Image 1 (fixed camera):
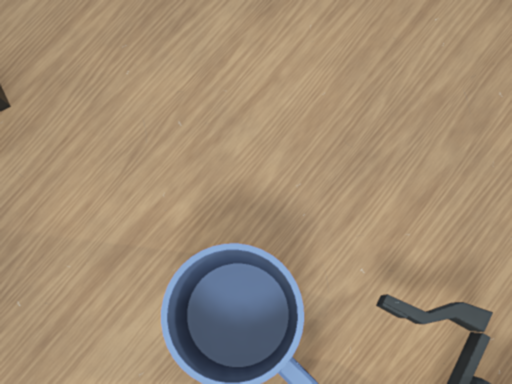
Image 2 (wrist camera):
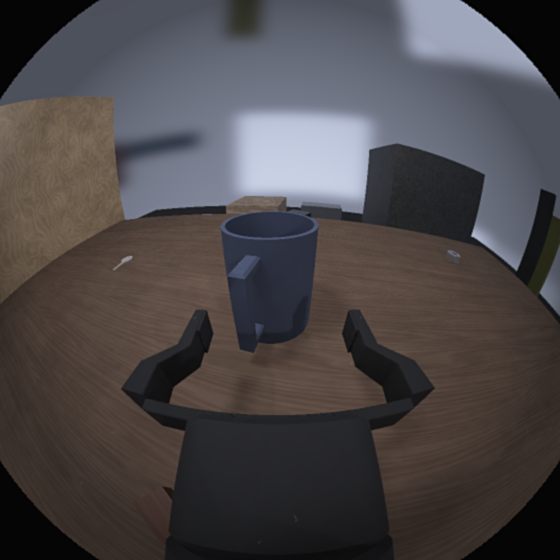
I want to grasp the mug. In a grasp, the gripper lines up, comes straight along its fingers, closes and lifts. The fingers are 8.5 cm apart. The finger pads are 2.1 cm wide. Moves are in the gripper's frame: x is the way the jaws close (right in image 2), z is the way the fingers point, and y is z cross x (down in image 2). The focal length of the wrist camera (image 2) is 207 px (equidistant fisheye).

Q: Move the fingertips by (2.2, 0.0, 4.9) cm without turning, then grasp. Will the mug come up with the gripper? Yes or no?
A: No
